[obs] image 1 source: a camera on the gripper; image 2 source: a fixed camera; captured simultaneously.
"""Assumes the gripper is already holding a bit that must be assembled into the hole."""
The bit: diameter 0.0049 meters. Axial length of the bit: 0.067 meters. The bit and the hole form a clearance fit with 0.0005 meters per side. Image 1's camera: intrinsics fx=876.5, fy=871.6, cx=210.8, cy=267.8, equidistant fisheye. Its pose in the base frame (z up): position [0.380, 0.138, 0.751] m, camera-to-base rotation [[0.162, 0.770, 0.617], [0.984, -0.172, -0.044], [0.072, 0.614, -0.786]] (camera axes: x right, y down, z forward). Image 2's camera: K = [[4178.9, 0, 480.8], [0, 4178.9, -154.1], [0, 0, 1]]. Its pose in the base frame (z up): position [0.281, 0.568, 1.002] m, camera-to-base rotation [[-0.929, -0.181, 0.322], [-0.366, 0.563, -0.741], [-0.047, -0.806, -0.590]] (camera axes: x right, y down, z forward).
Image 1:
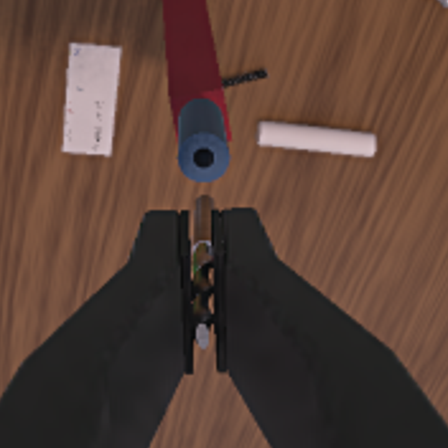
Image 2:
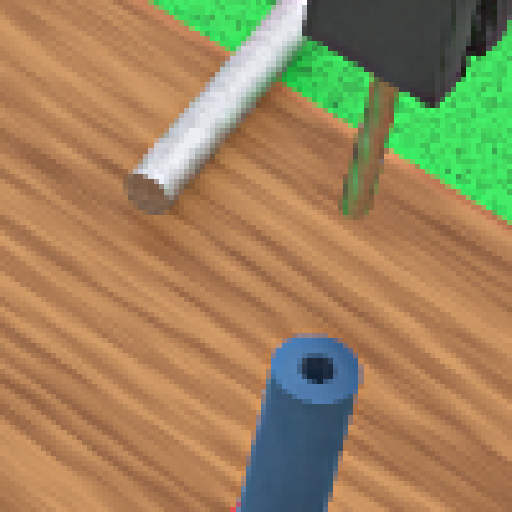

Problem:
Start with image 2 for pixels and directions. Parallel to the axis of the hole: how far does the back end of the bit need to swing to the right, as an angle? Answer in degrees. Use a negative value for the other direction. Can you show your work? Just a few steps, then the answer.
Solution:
Leading end at (353, 209)
20 mm back along its center line: (377, 118)
If it were straight, that would be at (376, 120)
The difference has a component of 1.4 px to the right
At about 6.62 px/mm, that's 1.4 / 6.62 = 0.2 mm
Its back end leans asin(0.2 / 20) = 1° that way, so its leading end points to the left
Answer: -1

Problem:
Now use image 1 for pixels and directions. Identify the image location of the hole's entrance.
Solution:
(203, 158)

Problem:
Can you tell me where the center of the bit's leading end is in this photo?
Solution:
(204, 203)

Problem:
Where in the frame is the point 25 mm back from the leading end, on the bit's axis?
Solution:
(204, 242)

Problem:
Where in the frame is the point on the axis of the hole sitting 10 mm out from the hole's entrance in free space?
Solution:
(204, 168)

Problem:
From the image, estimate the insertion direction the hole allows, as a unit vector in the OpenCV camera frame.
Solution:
[-0.03, -0.40, 0.92]

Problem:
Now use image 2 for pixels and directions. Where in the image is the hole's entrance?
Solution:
(316, 368)

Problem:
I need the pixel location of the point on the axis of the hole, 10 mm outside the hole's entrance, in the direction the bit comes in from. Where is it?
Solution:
(327, 327)

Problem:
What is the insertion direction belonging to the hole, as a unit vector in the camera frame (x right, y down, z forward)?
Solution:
[-0.19, 0.73, 0.65]

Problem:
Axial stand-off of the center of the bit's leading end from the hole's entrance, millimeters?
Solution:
36.5 mm

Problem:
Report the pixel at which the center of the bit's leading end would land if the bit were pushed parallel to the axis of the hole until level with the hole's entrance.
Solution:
(315, 364)

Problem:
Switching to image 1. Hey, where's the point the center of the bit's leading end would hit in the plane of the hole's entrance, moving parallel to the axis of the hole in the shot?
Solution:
(201, 160)
